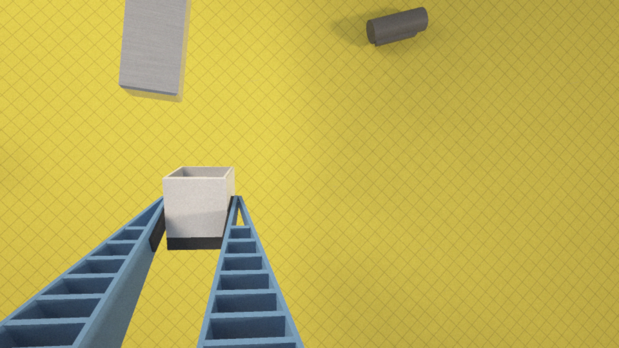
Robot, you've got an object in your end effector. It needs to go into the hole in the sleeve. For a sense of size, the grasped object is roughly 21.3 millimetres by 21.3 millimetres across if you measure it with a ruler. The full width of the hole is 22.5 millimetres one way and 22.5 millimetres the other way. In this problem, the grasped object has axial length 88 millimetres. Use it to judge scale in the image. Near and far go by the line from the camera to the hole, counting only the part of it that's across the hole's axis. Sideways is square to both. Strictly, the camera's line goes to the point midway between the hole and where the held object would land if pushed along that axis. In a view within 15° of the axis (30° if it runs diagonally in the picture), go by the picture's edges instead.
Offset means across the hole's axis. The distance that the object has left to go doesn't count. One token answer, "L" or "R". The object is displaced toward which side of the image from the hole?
L

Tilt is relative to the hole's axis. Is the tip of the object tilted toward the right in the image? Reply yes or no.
no

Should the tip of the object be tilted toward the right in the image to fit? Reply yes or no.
yes

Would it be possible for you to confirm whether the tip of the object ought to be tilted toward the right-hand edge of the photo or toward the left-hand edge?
It ought to be tilted toward the right-hand edge.

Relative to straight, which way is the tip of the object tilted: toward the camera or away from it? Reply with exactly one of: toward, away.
toward

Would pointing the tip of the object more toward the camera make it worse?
Yes

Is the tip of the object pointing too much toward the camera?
Yes
